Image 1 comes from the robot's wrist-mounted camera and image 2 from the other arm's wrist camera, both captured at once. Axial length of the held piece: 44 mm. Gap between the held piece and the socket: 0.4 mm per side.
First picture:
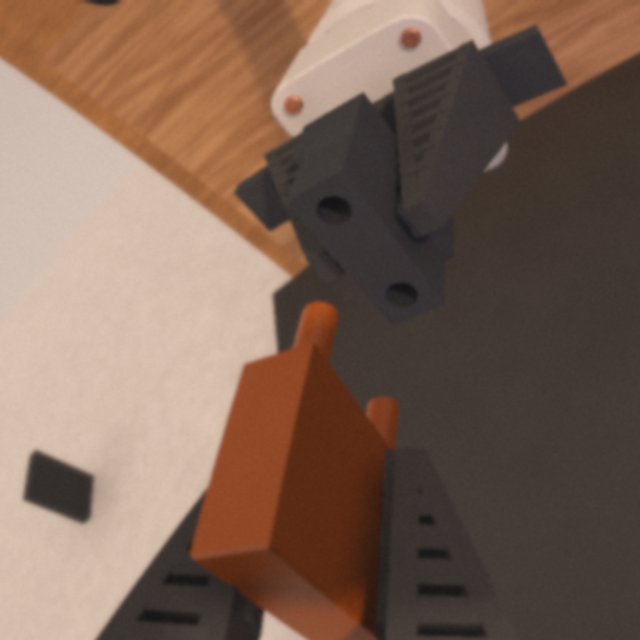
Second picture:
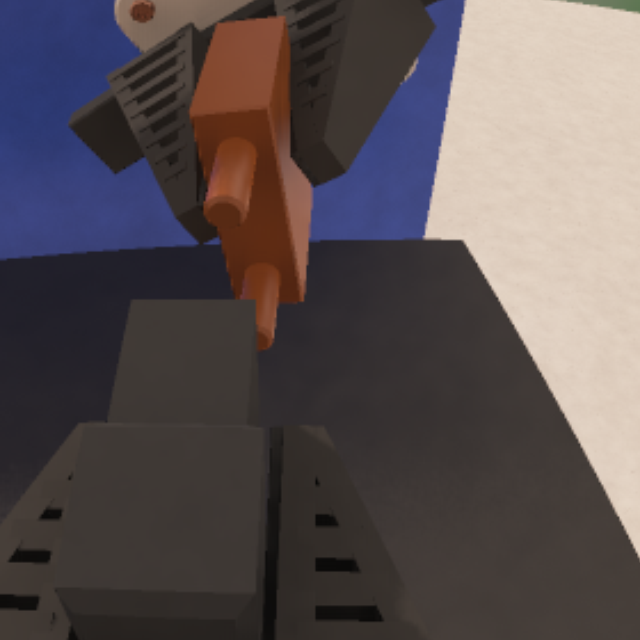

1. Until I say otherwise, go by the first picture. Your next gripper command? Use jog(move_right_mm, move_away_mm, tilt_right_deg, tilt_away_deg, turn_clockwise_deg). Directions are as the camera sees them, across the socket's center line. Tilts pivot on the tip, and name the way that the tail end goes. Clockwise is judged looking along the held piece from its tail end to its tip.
jog(-0.1, -3.7, 2, -2, -8)

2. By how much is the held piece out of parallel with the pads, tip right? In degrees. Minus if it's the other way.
3

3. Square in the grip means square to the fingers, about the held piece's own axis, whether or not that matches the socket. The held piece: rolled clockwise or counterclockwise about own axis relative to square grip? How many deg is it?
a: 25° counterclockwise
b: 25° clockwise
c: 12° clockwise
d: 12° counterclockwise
a

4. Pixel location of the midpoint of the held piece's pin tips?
x=354, y=361

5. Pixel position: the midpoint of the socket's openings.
x=369, y=254

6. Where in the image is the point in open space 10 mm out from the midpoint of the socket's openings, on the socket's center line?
x=364, y=287

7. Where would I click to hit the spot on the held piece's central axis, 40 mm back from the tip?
x=317, y=589

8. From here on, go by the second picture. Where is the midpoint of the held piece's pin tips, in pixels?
x=240, y=282

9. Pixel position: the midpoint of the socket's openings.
x=205, y=412

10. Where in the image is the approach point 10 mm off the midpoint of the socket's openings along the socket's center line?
x=212, y=347

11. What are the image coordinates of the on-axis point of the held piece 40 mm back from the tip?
x=266, y=124

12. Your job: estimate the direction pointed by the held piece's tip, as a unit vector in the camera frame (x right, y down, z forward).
[-0.06, 0.83, -0.55]

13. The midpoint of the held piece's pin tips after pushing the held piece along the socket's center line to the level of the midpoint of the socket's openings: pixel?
x=227, y=429

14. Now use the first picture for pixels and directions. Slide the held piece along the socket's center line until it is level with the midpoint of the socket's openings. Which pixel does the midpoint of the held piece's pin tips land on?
x=367, y=270

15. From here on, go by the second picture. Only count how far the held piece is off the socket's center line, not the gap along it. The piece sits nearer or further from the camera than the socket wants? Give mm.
Further, 2.6 mm.
